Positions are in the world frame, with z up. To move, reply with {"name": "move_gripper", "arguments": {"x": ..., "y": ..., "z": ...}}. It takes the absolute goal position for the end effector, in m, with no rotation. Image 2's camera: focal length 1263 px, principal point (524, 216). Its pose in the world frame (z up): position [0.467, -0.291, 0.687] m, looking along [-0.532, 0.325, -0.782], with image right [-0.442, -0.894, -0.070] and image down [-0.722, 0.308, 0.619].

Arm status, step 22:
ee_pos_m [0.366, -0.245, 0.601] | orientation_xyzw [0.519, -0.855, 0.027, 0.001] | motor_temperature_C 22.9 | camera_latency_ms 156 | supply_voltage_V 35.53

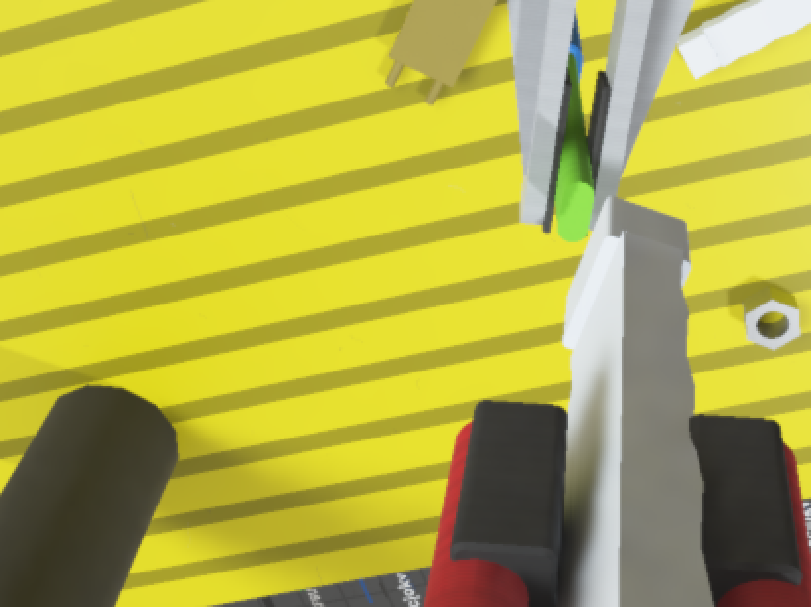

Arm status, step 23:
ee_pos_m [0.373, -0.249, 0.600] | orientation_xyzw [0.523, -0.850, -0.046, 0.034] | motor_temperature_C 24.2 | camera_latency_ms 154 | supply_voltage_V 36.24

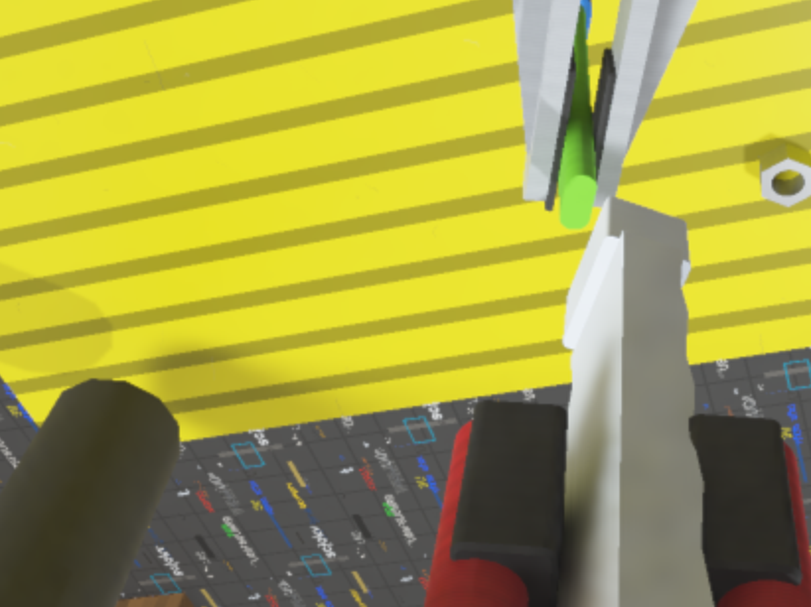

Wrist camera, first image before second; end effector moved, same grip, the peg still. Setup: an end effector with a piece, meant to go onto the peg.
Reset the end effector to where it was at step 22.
{"name": "move_gripper", "arguments": {"x": 0.366, "y": -0.245, "z": 0.601}}

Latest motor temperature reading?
24.2 C
